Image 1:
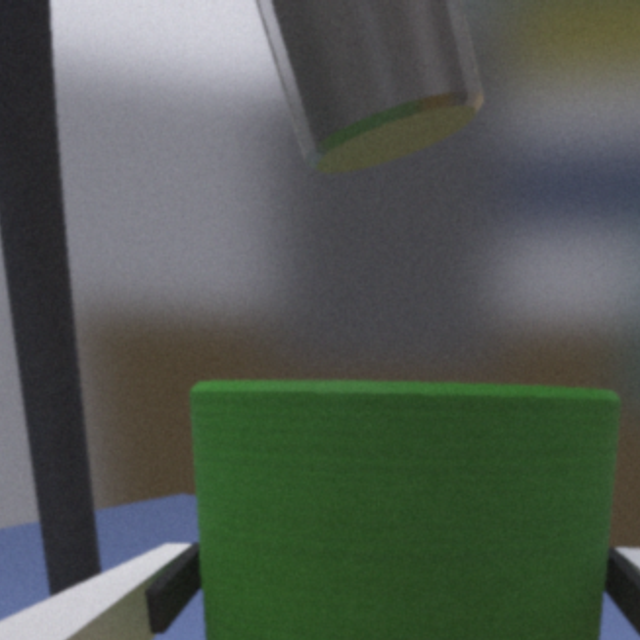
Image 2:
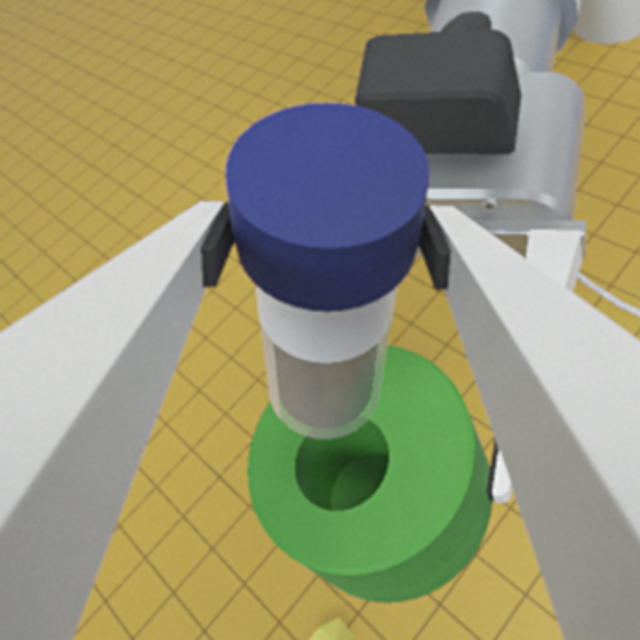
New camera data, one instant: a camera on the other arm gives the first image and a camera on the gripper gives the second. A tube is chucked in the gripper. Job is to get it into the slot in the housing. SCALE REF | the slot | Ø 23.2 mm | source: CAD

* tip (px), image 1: (395, 141)
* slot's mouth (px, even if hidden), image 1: (424, 389)
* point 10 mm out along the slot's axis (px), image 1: (426, 311)
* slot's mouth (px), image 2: (341, 460)
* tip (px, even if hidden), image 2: (325, 388)
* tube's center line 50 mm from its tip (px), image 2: (327, 227)
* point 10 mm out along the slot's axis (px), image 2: (327, 444)
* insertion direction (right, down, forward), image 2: [0.28, 0.57, 0.78]
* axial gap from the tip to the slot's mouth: 28 mm
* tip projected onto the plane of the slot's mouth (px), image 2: (363, 440)
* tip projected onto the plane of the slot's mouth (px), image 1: (393, 387)
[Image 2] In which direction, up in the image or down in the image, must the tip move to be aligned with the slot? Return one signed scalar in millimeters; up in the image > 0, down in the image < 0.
-4
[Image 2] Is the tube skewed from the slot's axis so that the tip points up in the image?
no
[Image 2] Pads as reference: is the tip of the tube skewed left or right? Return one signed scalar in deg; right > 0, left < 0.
0.0
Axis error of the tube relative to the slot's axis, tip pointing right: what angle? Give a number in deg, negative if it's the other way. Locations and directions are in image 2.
-19.0
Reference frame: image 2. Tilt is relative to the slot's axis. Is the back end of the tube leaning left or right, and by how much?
Right, 19.0°
